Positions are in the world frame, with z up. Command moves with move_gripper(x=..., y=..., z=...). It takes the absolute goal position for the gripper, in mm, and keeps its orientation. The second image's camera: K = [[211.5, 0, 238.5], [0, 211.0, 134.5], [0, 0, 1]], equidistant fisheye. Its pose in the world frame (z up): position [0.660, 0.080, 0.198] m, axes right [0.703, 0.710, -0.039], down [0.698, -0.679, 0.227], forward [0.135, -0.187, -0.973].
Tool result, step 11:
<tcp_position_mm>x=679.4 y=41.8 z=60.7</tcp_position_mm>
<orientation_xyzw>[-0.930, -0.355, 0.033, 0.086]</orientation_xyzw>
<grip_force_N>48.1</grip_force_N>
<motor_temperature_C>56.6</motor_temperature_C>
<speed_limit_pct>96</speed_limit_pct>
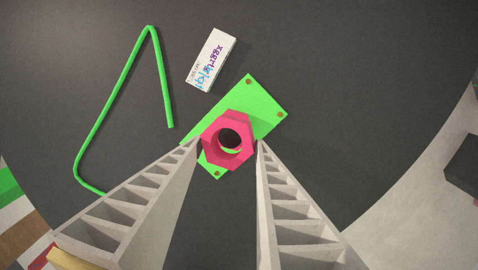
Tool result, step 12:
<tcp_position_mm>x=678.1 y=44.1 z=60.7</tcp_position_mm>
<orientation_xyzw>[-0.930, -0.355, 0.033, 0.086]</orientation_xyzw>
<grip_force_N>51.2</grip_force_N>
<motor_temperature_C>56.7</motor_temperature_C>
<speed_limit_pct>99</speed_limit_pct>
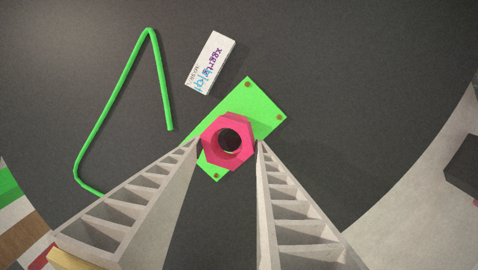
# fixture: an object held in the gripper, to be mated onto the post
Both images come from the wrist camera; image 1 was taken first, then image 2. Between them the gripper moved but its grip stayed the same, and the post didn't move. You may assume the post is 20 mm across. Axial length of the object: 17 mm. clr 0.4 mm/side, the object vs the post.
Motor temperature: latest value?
56.7 C

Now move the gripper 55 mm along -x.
move_gripper(x=623.1, y=44.1, z=60.7)

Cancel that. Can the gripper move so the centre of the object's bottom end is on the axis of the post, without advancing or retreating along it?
move_gripper(x=678.4, y=40.1, z=60.7)

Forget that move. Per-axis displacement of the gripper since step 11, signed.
x=-1.3 y=2.3 z=0.0
